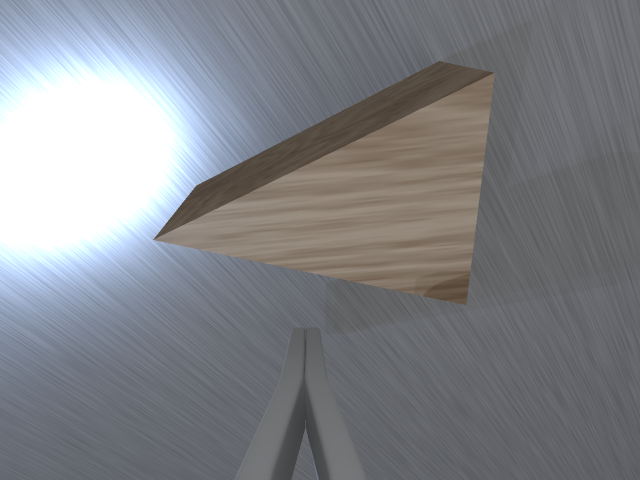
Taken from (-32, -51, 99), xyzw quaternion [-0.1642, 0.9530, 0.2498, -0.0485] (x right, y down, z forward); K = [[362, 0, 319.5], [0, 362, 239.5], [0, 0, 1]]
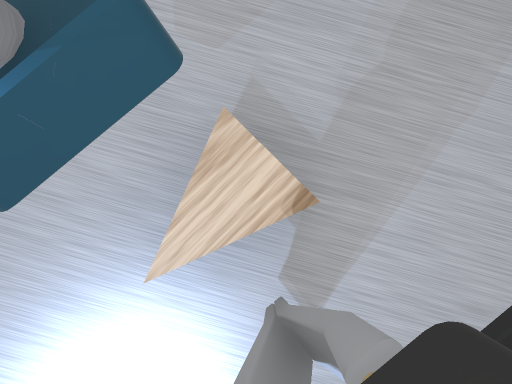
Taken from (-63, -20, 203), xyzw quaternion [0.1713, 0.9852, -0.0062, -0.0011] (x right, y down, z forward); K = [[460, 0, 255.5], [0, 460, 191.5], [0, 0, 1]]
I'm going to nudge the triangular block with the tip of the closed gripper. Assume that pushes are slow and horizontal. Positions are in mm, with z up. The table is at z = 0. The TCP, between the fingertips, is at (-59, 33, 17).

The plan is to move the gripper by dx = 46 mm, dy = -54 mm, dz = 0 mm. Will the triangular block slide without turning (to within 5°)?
No
